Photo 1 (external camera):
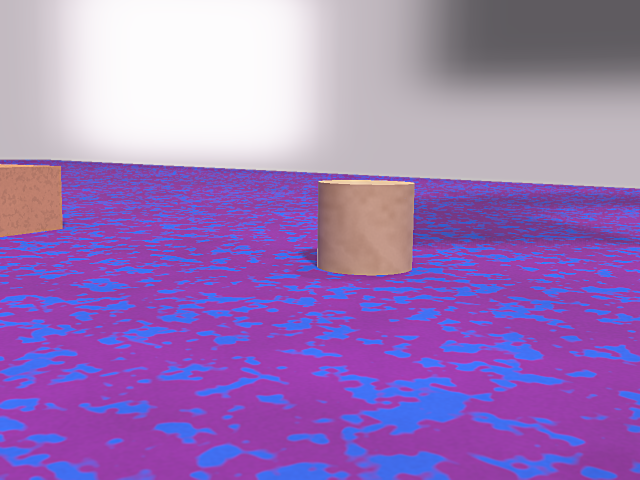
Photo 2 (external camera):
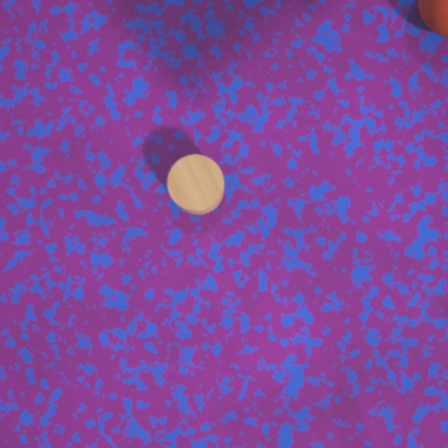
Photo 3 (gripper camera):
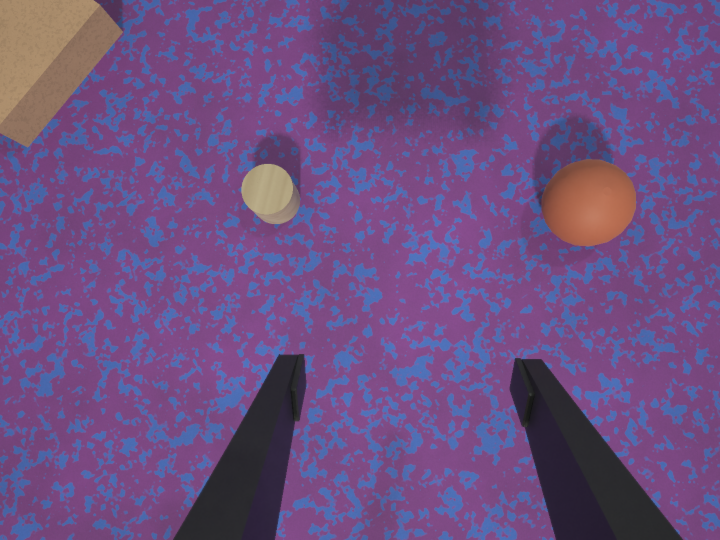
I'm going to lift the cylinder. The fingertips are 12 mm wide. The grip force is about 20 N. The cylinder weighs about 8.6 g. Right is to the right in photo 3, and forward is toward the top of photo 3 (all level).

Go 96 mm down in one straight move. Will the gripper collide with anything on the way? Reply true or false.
false
